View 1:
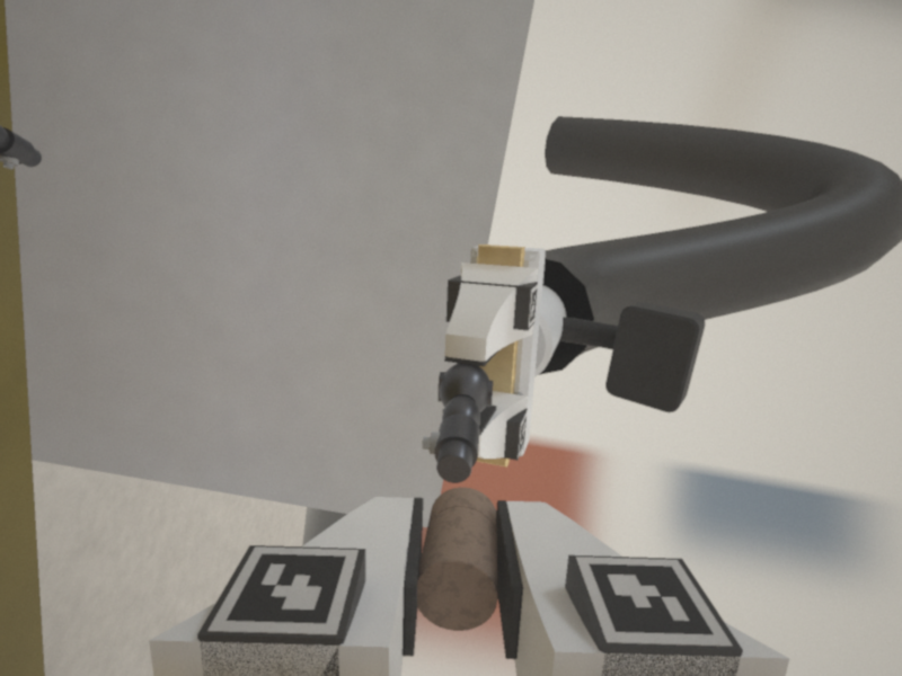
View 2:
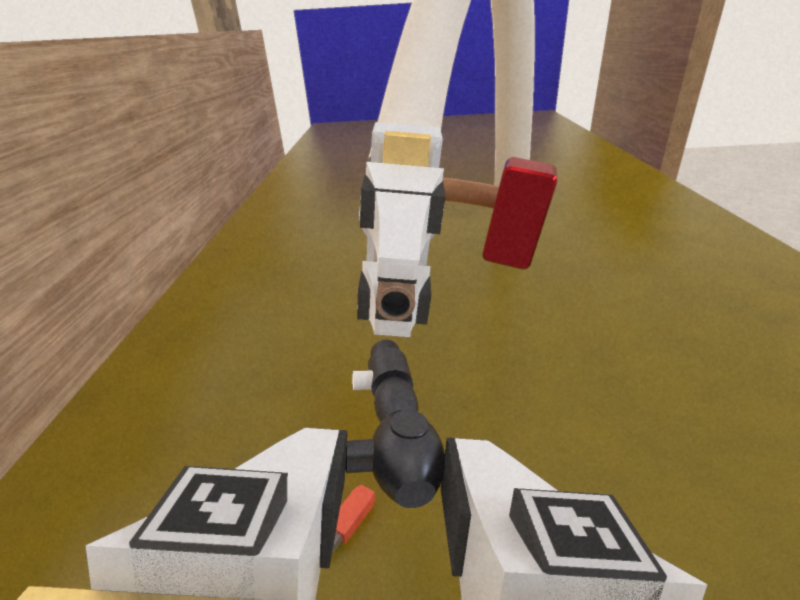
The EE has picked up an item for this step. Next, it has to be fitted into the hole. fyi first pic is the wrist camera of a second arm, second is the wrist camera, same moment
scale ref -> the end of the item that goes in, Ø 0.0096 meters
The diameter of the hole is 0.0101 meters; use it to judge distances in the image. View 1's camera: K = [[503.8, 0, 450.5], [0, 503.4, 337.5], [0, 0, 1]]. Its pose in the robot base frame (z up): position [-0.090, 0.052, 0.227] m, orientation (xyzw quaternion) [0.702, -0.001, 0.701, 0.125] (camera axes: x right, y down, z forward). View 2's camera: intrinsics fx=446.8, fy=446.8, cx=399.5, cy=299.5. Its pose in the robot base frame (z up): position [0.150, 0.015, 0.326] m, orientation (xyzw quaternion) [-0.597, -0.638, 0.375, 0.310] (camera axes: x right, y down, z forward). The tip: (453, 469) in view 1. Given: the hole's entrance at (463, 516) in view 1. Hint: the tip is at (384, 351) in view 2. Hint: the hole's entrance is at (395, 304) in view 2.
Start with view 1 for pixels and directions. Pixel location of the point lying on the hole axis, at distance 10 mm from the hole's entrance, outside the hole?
(466, 491)

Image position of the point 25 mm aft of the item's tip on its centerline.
(461, 418)

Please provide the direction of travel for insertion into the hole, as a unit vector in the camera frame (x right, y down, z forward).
[-0.08, 0.25, -0.97]

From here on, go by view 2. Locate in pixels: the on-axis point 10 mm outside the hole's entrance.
(394, 318)

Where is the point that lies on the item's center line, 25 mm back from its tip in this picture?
(396, 403)

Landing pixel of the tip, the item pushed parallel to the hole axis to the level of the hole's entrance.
(387, 313)

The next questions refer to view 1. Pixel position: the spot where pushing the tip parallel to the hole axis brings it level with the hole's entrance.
(445, 524)

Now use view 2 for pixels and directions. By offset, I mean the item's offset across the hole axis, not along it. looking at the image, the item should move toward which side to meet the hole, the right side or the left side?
the right side

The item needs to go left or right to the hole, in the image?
Right

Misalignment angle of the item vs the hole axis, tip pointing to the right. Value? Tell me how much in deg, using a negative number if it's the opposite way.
-9.6

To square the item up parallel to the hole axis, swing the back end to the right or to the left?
left

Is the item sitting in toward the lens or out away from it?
out

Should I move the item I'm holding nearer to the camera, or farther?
I should move it nearer.
